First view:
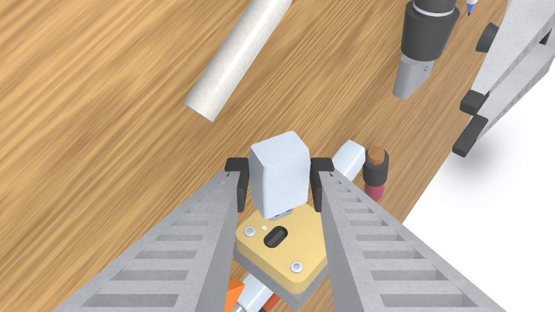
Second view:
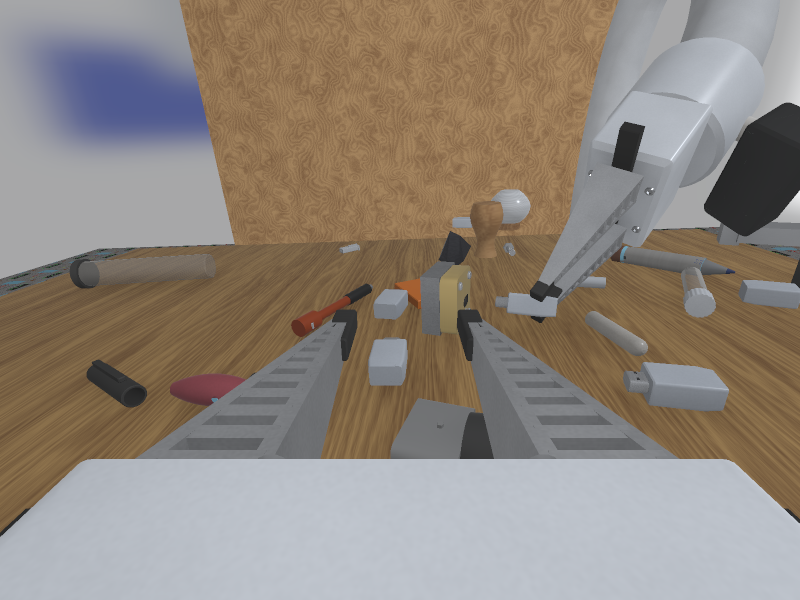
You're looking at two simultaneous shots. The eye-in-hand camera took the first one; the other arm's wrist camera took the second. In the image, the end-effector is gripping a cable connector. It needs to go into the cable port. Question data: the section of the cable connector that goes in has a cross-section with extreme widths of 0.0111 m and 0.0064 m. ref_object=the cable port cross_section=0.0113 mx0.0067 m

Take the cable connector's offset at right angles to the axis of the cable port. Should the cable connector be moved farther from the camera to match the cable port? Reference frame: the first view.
Yes

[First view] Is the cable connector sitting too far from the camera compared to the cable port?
No

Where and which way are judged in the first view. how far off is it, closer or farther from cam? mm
closer, 1 mm

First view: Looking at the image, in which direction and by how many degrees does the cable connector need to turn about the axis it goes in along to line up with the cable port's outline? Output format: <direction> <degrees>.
counterclockwise 22

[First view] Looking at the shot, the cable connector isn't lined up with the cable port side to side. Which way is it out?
Right

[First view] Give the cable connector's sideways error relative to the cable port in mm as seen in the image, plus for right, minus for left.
+1 mm

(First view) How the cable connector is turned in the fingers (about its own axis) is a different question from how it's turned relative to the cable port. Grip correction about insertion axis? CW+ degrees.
+28°

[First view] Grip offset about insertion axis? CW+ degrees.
-28°
